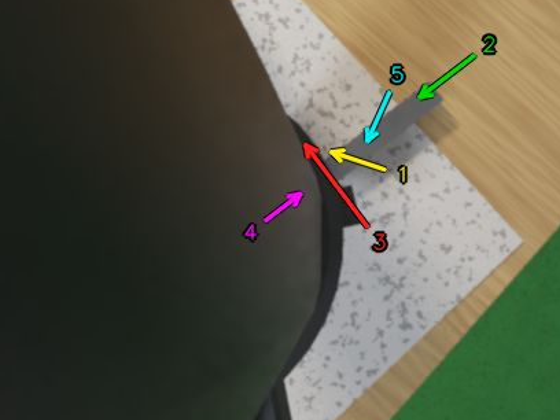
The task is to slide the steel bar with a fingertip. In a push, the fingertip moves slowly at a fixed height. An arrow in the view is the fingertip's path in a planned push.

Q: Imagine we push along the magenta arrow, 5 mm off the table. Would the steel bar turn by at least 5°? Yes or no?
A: No
